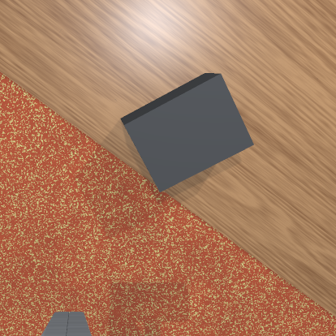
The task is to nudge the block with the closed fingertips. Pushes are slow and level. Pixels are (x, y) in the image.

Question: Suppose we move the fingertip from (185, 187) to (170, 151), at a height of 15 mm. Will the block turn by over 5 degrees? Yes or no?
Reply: Yes
